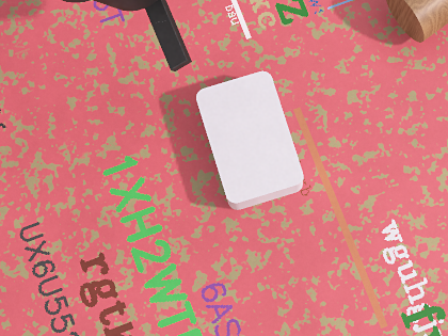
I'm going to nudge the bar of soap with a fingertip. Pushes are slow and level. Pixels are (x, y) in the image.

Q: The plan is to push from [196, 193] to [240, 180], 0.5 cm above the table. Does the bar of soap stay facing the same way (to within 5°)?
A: No
